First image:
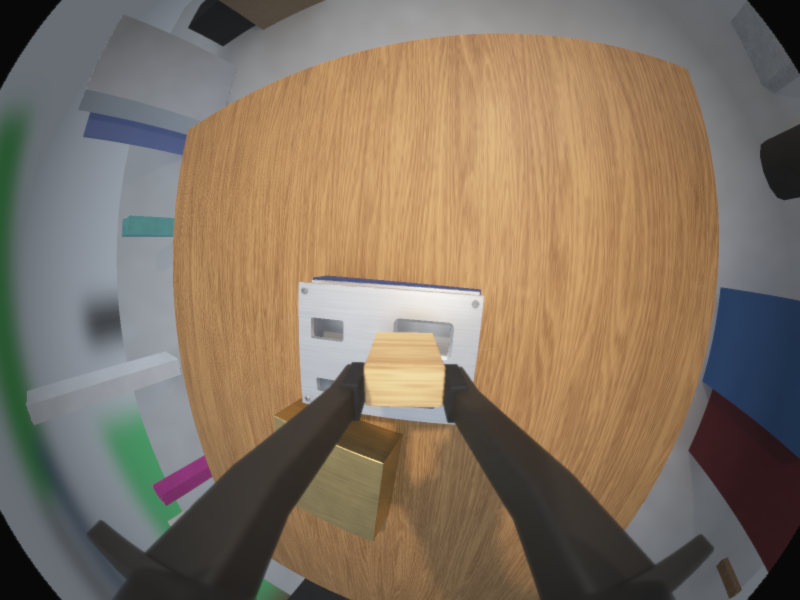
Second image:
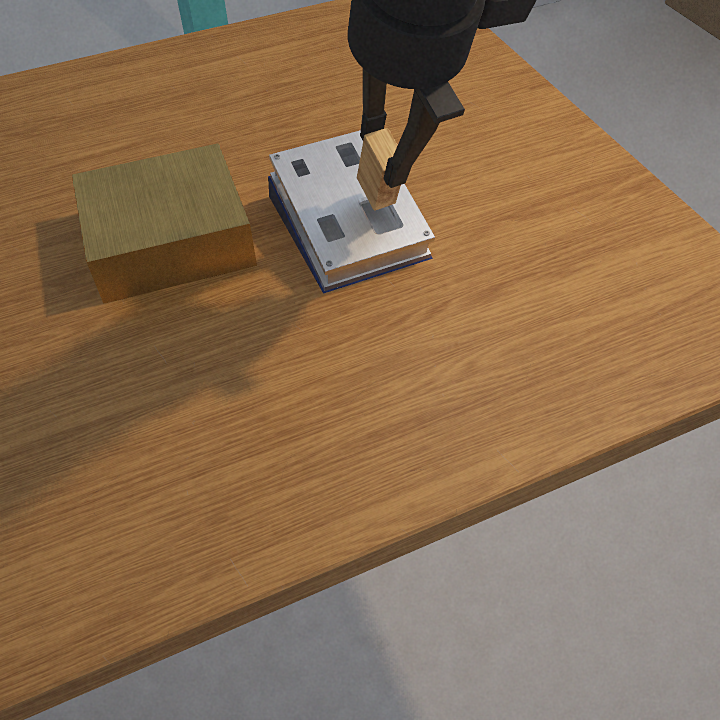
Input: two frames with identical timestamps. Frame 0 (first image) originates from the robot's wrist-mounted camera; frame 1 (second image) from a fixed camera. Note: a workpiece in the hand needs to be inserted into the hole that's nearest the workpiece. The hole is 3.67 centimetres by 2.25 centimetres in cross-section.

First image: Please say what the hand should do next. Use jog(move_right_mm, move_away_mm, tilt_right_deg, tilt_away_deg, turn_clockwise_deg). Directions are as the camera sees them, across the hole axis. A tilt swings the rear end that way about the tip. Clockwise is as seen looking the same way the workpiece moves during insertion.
jog(9.2, -3.7, -7, 2, 2)
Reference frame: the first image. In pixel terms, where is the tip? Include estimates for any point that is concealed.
[404, 348]
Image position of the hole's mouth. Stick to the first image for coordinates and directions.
[422, 339]
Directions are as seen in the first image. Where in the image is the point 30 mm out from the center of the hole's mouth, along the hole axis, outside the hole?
[419, 353]
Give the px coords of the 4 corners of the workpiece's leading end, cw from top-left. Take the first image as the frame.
[377, 332], [432, 333], [431, 363], [377, 362]
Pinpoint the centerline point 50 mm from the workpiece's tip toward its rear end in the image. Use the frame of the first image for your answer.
[404, 382]
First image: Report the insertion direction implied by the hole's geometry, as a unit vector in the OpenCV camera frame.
[0.13, -0.14, 0.98]
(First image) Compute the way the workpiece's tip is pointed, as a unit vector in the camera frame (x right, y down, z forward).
[0.00, -0.15, 0.99]
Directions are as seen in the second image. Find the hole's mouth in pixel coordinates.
[380, 213]
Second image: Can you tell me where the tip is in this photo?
[376, 190]
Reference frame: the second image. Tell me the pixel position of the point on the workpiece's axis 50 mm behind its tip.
[384, 152]
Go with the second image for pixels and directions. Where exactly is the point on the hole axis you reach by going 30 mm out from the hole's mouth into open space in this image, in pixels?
[383, 188]
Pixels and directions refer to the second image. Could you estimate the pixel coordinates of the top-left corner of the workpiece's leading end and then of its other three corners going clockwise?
[356, 177], [378, 170], [395, 203], [374, 210]
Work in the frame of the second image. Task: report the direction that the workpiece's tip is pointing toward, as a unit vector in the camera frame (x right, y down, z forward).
[-0.11, 0.36, 0.92]
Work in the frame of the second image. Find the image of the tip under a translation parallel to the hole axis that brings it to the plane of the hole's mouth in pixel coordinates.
[374, 204]
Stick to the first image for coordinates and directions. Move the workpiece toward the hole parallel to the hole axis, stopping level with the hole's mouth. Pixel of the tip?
[408, 340]
